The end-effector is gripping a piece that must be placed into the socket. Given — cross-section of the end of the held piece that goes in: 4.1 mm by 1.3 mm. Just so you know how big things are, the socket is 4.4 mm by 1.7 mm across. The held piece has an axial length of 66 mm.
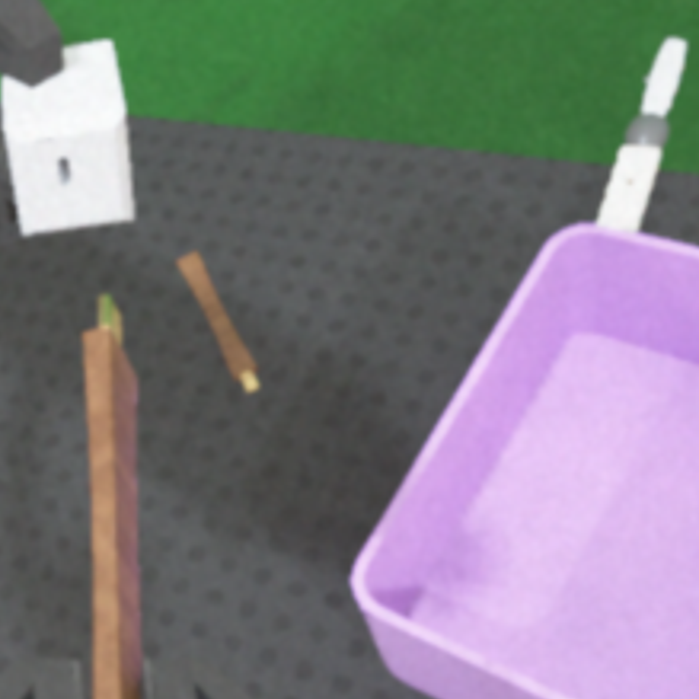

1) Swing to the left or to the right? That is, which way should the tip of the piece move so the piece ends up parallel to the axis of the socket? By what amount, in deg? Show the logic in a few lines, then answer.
Tip at [109, 307]
30 mm back along its center line: [115, 544]
If it were straight, that would be at [140, 525]
The difference has a component of 26.8 px to the left
At about 11.37 px/mm, that's 26.8 / 11.37 = 2.4 mm
Its rear end leans asin(2.4 / 30) = 5° that way, so its tip points to the right
Answer: left, 5 deg
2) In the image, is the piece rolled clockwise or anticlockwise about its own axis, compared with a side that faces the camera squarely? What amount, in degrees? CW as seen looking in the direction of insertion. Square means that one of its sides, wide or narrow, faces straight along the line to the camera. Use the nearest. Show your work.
Across its tip, its midline runs from [103, 308] to [115, 305]
Square to the camera, that would run from [102, 307] to [115, 307]
So it's rolled about 19° anticlockwise
Answer: anticlockwise, 19 deg
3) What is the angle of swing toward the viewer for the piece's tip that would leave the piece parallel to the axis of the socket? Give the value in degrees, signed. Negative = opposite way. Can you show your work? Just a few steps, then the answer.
If it were straight, the piece would be seen about 40° from end-on
It's seen about 45° from end-on
Its rear end leans 45 - 40 = 5° away from the viewer, so its tip points toward the viewer
Answer: -5
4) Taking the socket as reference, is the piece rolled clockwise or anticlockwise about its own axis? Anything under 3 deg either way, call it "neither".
anticlockwise
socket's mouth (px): [64, 172]
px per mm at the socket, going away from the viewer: 7.0
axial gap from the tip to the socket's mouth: 26.3 mm
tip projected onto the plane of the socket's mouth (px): [89, 170]
